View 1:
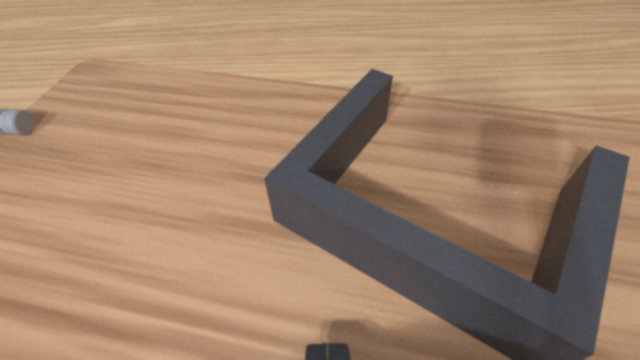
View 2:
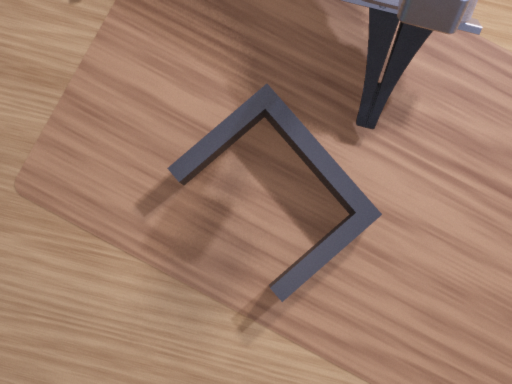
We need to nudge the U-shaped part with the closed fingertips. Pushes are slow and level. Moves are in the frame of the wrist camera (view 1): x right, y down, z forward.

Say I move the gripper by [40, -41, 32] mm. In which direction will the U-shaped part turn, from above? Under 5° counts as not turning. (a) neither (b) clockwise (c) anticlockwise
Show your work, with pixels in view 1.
The push goes from [327, 348] to [411, 228].
In view 1, it goes mostly up.
The center of mass is at [427, 211]. Projected to the push's height, it's at [425, 216].
The push's line passes through the center of mass.
Pushing up, through the center of mass, slides it with almost no turn.
Answer: a

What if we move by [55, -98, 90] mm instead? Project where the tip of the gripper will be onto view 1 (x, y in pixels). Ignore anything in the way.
[413, 124]

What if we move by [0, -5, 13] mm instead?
[326, 321]

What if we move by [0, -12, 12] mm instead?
[326, 305]
